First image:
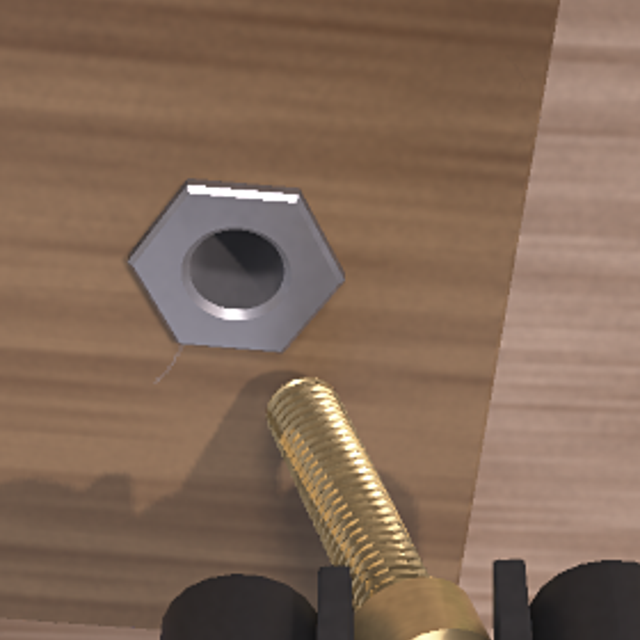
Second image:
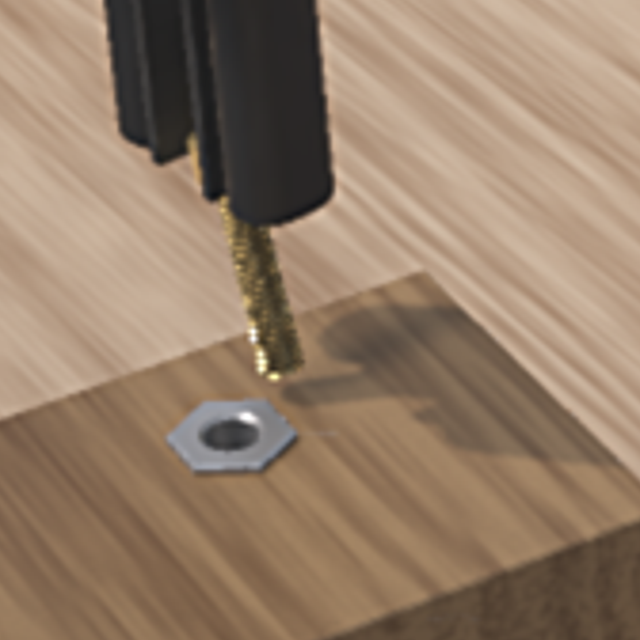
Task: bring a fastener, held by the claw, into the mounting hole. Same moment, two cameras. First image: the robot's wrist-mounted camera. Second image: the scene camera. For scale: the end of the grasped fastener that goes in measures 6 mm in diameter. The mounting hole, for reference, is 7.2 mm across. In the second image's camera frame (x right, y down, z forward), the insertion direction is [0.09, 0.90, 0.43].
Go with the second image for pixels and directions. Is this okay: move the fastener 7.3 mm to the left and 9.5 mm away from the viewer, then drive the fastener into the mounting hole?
Not yet. That move goes the wrong way. Tilt the fastener's rear end 8° to the right and 15° toward the viewer, pivoting on its tip. Move the fastener 7.3 mm to the left and 9.5 mm toward the viewer. Then guide it straight in.
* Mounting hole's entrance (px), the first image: [236, 274]
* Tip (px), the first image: [301, 406]
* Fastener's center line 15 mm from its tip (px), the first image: [358, 524]
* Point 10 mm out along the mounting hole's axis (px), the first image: [229, 349]
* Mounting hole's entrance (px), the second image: [231, 432]
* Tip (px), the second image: [283, 369]
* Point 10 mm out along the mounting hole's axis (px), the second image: [223, 365]
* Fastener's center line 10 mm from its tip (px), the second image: [264, 296]
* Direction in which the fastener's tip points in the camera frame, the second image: [0.24, 0.96, 0.18]
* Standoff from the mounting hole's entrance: 2.0 mm
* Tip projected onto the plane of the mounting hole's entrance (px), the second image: [284, 382]
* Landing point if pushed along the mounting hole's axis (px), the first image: [301, 391]
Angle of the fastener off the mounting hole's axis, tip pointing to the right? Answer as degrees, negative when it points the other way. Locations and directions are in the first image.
-17
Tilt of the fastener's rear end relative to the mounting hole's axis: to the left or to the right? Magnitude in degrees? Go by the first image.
Right, 17°
